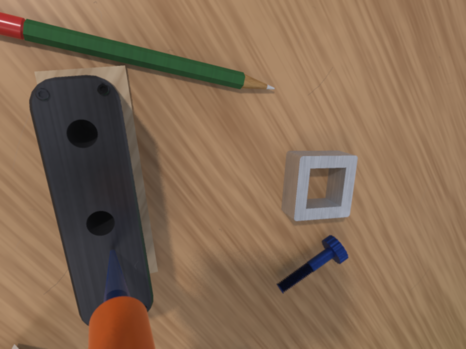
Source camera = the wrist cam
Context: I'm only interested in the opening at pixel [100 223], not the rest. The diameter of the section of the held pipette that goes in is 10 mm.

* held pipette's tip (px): [112, 251]
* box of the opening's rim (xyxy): [86, 210, 114, 235]
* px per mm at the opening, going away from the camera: 2.3
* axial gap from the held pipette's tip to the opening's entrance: 1.6 mm
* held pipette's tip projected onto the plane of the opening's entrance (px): [112, 250]
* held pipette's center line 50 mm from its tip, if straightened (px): [109, 333]
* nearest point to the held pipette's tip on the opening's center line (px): [100, 224]
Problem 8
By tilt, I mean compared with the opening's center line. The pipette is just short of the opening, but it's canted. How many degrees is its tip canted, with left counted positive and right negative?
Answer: +3°
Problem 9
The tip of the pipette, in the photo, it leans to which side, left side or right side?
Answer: left
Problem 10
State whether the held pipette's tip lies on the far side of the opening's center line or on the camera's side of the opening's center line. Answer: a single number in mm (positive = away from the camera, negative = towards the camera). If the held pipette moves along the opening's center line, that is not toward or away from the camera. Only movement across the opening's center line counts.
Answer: 11.8
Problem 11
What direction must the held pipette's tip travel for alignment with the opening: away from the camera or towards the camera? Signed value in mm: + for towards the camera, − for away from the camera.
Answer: 11.8
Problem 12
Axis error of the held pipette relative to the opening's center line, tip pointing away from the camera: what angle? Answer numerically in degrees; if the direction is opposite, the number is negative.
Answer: 1
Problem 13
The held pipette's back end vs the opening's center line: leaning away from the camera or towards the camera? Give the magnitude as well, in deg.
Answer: towards, 1°
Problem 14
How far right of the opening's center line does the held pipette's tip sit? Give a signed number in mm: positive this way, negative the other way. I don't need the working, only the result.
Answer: 5.5
